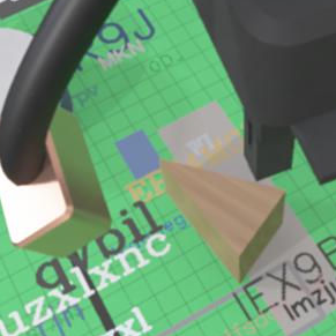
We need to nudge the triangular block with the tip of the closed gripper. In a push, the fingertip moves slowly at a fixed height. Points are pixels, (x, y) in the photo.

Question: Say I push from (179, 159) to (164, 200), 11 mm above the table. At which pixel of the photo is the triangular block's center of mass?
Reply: (227, 217)

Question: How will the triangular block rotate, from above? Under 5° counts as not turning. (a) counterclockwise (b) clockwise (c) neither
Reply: a
